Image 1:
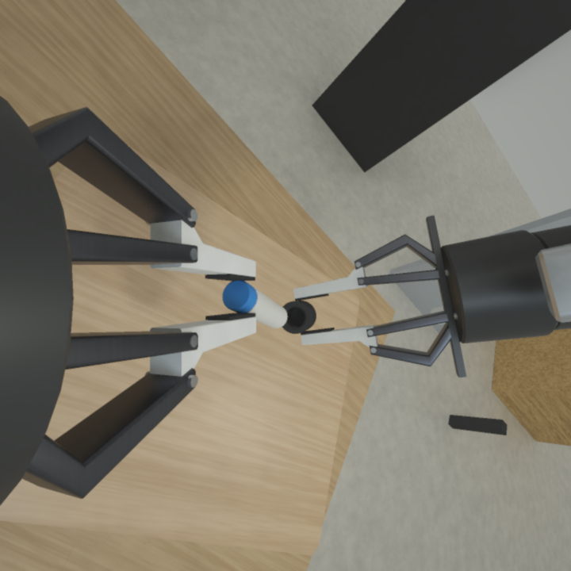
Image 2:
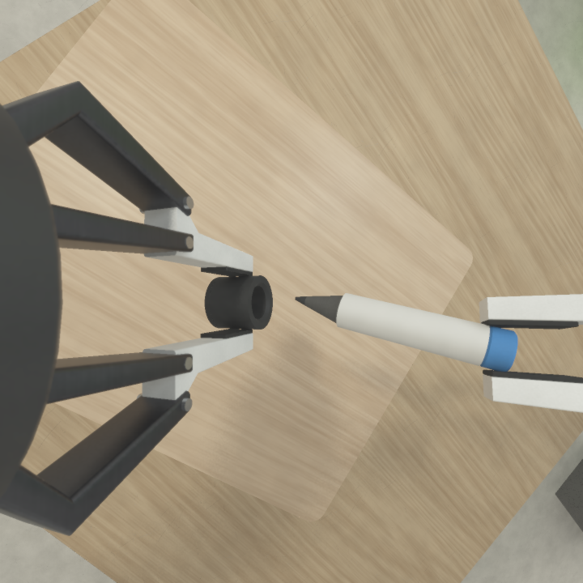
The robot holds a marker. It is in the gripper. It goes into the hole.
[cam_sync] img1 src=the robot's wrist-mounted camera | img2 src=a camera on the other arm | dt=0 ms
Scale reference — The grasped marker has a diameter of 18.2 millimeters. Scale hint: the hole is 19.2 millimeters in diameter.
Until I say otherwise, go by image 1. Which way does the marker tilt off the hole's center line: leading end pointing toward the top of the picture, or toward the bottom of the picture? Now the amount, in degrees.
13.1° down
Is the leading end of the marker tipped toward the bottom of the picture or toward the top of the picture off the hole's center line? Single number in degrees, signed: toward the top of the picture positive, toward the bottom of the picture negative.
-13.1
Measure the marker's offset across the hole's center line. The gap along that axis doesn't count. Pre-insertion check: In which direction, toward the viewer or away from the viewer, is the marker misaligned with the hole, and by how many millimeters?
Away from the viewer, 3.6 mm
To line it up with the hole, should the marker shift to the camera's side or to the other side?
the camera's side
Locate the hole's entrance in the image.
(294, 317)
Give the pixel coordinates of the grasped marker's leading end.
(285, 322)
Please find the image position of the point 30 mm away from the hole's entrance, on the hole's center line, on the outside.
(285, 320)
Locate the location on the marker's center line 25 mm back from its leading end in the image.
(277, 317)
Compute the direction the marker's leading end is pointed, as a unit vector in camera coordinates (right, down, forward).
[0.28, 0.26, 0.92]
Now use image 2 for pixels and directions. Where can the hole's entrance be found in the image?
(261, 302)
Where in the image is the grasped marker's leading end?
(295, 298)
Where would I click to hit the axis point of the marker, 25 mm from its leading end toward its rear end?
(338, 309)
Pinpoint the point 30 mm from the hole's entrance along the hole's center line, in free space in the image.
(311, 302)
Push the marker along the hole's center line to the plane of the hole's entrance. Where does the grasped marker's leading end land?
(264, 298)
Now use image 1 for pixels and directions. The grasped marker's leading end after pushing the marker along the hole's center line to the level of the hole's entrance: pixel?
(291, 320)
